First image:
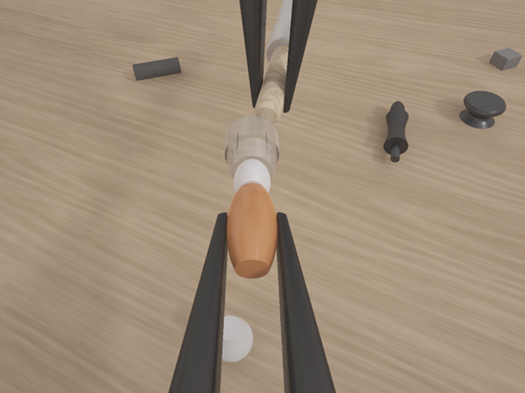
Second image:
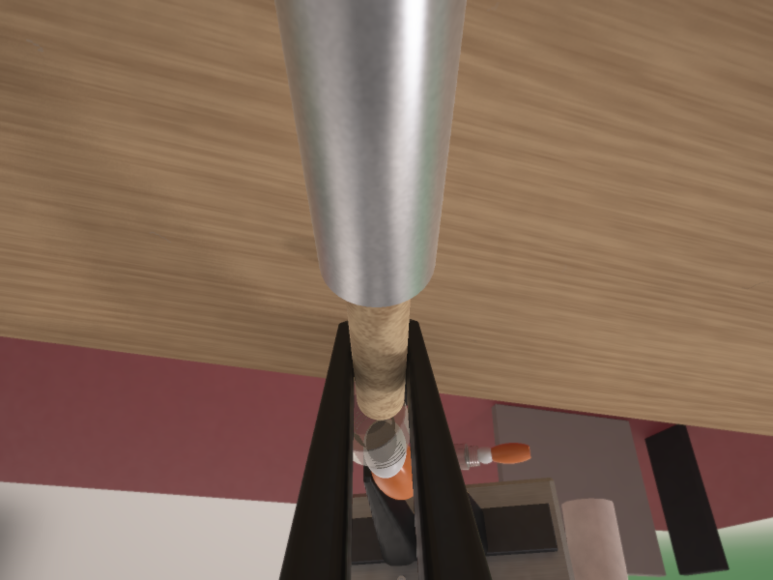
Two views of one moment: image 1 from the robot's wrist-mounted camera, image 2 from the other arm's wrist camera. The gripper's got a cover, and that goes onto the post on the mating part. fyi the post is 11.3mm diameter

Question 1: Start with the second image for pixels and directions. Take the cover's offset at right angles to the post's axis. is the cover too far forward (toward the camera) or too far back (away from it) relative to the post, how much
too far back, 2.5 mm
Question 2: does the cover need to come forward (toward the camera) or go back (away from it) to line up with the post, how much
forward, 2.5 mm
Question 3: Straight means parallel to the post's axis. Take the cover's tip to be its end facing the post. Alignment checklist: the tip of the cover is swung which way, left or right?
left
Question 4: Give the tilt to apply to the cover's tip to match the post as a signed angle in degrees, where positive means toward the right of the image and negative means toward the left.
+11°
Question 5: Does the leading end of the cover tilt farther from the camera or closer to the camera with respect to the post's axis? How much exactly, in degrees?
2 degrees farther
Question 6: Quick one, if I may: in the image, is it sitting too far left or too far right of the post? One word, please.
left
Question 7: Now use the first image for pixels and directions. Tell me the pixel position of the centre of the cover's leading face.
[252, 137]
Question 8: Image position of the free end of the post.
[266, 115]
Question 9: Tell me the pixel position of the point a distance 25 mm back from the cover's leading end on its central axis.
[252, 180]
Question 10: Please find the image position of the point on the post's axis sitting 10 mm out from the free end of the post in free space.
[262, 129]
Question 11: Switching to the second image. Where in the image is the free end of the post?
[380, 400]
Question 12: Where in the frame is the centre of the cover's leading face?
[366, 412]
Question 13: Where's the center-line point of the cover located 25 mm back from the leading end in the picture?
[384, 446]
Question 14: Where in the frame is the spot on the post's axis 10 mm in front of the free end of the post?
[380, 416]
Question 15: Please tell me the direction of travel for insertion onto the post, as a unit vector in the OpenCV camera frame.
[0.00, -0.58, -0.81]
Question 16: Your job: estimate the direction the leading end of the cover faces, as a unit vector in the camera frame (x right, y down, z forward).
[-0.19, -0.59, -0.79]
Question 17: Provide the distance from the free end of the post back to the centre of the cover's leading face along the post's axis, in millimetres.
12.8
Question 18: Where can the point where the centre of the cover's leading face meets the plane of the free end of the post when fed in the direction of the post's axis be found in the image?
[364, 391]
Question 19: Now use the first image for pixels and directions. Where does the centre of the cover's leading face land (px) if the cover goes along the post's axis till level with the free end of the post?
[257, 118]
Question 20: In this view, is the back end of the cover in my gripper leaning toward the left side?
No
